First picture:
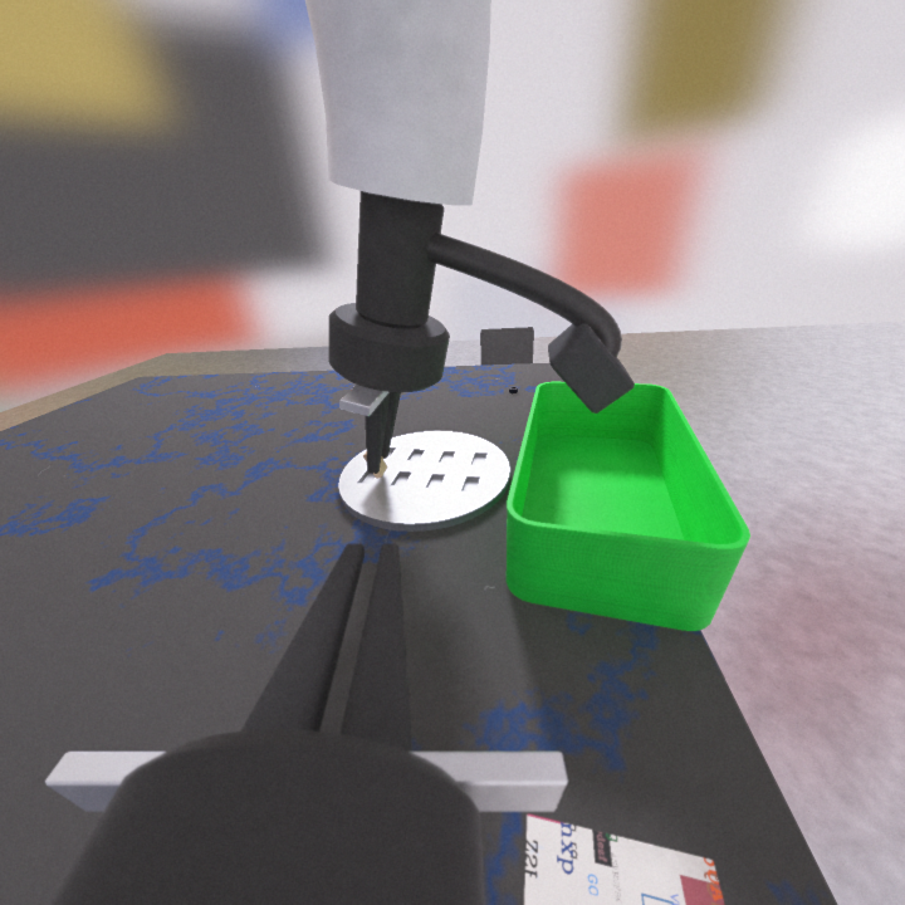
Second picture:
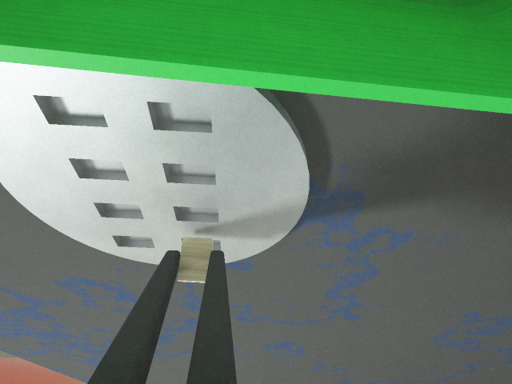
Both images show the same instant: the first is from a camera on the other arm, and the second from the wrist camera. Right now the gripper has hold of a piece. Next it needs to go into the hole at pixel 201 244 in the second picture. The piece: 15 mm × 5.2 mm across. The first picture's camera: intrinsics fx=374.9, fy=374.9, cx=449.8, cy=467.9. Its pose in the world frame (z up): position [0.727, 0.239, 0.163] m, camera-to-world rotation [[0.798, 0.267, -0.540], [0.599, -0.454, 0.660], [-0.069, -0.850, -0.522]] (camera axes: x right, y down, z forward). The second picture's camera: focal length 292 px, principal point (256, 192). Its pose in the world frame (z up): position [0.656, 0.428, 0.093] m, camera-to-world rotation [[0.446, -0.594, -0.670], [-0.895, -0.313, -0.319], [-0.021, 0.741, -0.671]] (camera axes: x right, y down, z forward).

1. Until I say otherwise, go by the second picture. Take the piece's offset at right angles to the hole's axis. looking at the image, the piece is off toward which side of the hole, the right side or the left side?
the left side
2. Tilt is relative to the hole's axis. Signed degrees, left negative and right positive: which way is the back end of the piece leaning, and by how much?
+3°
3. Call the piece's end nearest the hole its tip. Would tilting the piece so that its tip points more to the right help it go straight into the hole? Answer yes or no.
yes
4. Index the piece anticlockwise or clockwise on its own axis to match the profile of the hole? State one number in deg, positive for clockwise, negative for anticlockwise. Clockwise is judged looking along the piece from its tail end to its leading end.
+3
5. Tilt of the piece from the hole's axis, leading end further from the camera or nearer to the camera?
nearer
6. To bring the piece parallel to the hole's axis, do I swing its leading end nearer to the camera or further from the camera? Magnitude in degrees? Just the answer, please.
21° further
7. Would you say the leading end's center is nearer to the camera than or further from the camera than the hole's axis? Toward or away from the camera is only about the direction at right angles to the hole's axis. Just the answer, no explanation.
nearer
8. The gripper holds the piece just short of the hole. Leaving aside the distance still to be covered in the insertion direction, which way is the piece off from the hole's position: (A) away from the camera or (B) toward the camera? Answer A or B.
B
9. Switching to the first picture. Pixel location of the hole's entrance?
(369, 476)
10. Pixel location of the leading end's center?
(382, 473)
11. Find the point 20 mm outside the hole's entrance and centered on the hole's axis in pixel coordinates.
(364, 454)
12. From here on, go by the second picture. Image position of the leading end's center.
(198, 238)
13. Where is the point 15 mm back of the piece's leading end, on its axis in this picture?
(195, 268)
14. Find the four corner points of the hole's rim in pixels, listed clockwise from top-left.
(181, 238), (220, 240), (221, 251), (183, 249)
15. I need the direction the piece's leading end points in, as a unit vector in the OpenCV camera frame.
[0.05, -0.93, 0.36]
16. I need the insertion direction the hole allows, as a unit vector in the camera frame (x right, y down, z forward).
[0.02, -0.74, 0.67]
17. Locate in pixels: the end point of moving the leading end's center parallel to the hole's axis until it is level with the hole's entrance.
(199, 232)
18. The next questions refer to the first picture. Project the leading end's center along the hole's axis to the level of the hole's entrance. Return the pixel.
(383, 477)
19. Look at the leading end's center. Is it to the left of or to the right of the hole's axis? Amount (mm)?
10.7 mm right
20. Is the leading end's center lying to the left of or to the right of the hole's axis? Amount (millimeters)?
10.7 mm right
